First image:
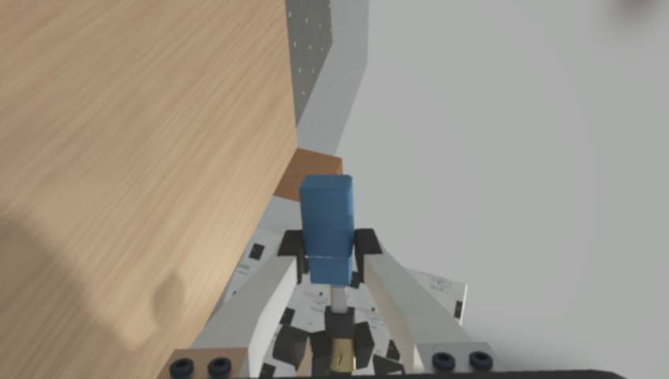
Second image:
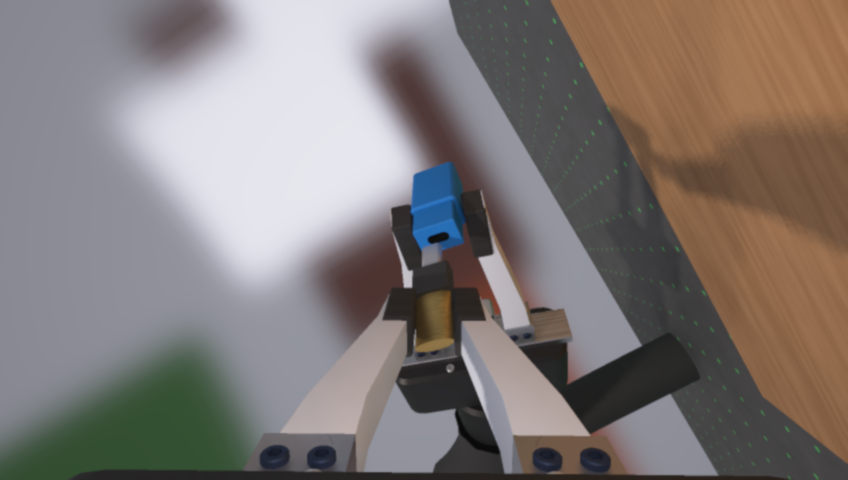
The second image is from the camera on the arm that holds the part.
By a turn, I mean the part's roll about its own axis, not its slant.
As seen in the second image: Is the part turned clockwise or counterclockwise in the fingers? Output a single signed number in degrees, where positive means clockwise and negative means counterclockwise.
-21

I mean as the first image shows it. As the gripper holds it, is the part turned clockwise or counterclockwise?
Clockwise

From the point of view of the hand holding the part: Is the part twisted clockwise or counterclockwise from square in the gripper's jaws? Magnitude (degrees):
Counterclockwise, 21°

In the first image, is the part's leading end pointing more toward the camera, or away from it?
Toward
